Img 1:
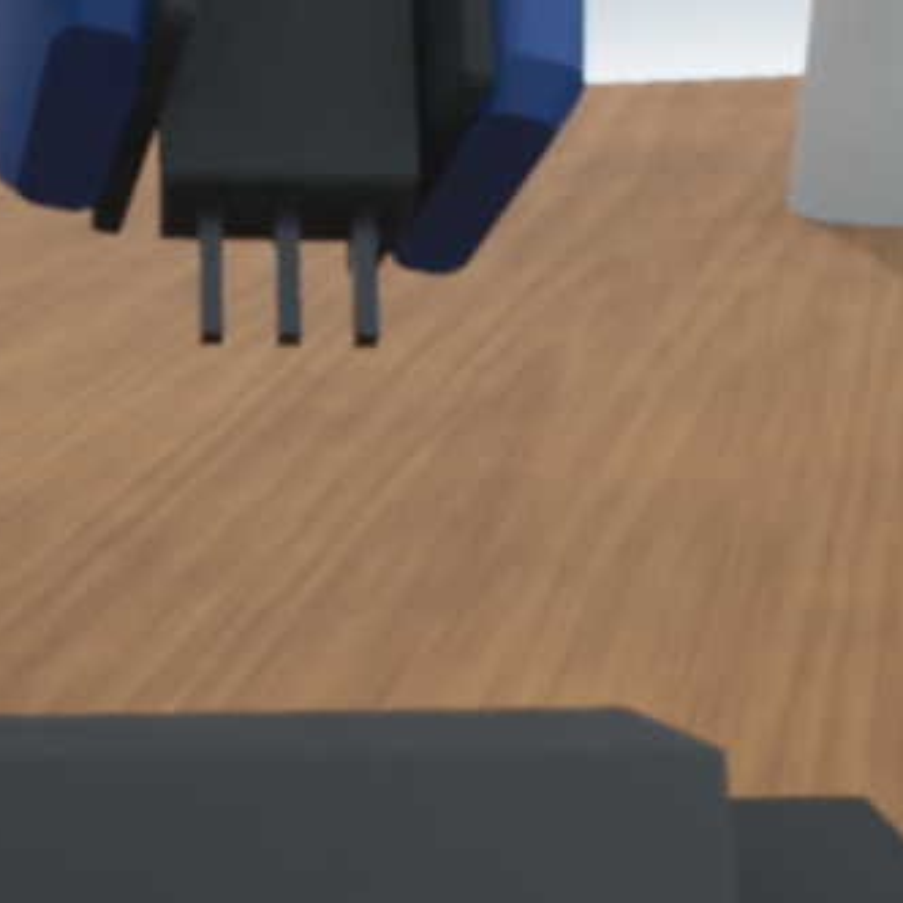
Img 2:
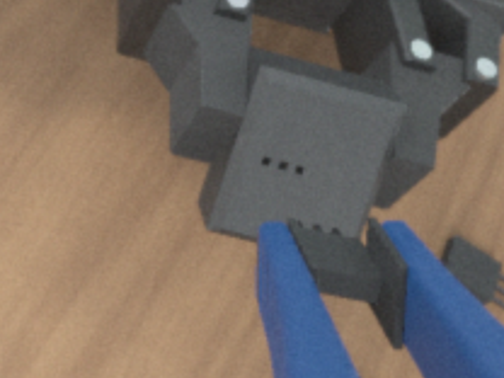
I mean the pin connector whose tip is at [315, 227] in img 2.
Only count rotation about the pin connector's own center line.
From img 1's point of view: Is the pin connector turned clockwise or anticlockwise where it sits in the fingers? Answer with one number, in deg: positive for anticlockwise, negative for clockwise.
12.9
